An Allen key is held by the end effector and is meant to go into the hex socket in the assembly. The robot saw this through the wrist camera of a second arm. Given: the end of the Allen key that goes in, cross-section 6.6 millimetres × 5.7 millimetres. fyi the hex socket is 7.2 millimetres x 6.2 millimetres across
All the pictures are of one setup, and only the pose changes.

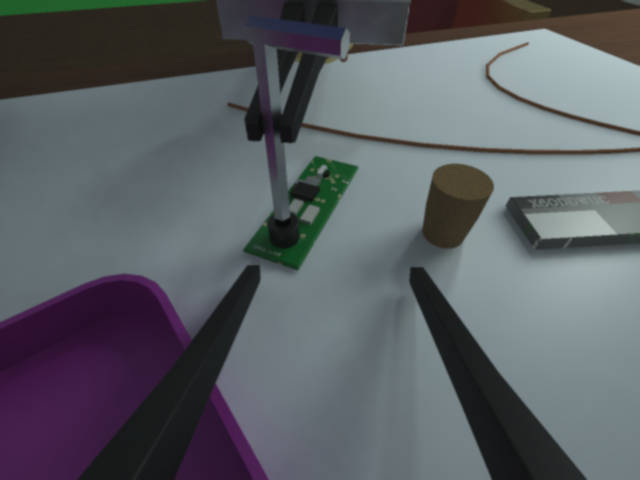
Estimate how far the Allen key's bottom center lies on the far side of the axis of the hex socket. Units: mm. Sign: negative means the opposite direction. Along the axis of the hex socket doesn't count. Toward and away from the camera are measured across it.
0.0
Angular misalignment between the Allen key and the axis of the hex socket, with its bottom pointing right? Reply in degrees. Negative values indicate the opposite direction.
0
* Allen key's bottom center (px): (282, 215)
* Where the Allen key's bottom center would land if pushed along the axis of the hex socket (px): (282, 221)
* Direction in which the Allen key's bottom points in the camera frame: [0.00, 0.68, 0.73]

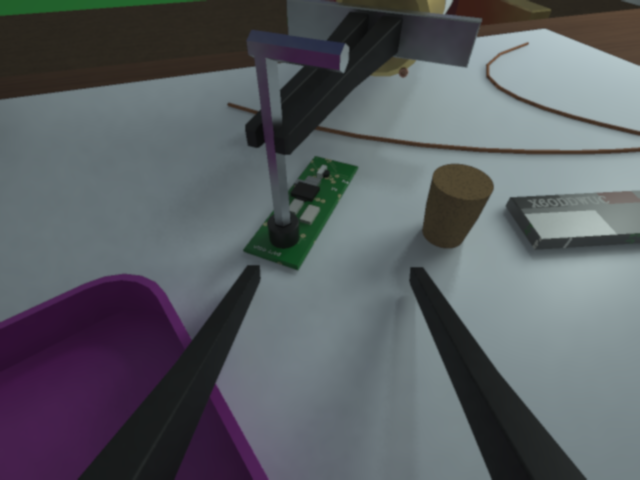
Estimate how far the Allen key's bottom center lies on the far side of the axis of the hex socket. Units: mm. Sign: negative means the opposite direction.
0.0
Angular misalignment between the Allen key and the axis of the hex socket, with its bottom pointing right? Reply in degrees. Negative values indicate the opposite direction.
0
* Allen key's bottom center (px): (282, 221)
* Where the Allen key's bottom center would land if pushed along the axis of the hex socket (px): (282, 221)
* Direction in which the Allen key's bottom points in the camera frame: [0.00, 0.68, 0.73]

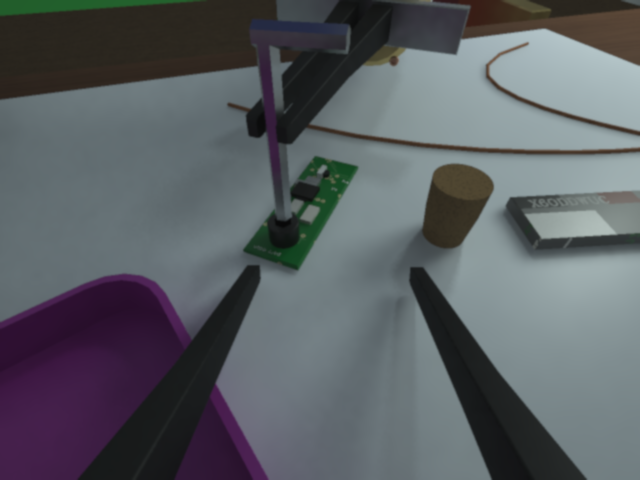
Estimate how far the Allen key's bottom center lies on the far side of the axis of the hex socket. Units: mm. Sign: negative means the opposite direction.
+1.2
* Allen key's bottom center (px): (283, 216)
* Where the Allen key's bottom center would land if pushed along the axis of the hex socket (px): (284, 219)
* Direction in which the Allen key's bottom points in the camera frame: [0.00, 0.72, 0.70]

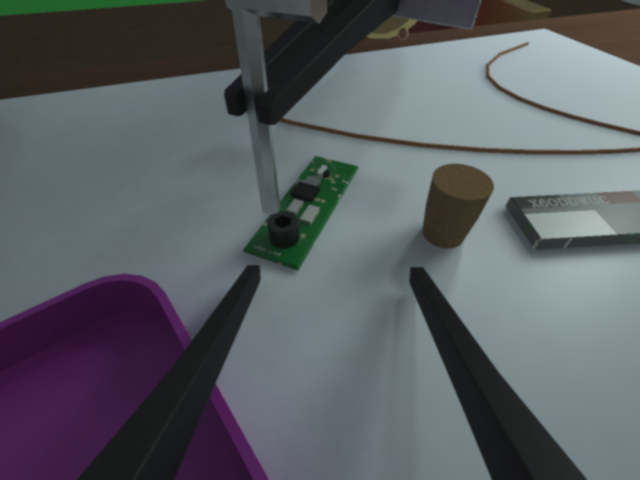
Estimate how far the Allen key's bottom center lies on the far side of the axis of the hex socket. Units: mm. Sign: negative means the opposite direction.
-4.8
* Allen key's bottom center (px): (271, 210)
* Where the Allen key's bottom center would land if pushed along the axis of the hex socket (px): (274, 231)
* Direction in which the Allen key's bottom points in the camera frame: [0.01, 0.75, 0.66]

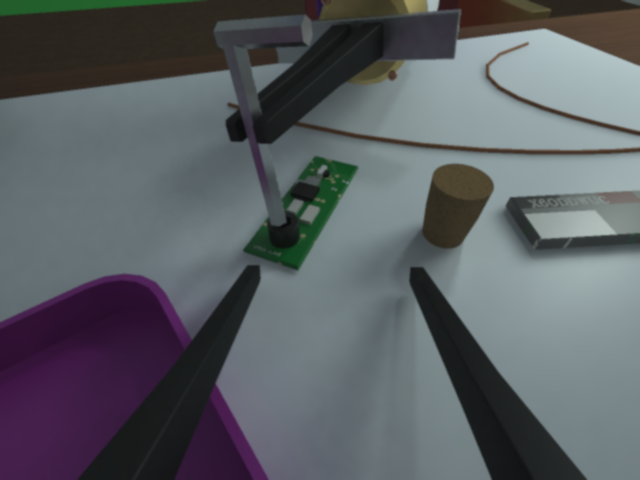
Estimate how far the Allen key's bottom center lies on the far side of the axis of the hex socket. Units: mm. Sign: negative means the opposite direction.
-2.0
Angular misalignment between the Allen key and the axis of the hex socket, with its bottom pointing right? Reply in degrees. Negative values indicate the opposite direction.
+6
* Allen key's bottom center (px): (278, 221)
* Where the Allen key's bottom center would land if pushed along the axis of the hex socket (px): (279, 225)
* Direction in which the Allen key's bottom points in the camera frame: [0.12, 0.75, 0.65]

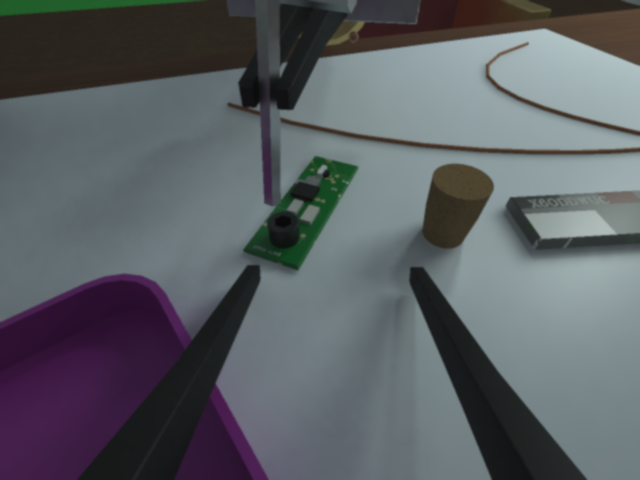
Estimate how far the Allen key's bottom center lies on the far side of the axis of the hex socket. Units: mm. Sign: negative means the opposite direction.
-3.0
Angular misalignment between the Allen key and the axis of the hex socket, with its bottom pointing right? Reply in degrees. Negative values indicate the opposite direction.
-5
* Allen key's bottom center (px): (272, 201)
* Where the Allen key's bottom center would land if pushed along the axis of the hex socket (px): (275, 227)
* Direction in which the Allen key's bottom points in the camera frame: [-0.07, 0.76, 0.65]
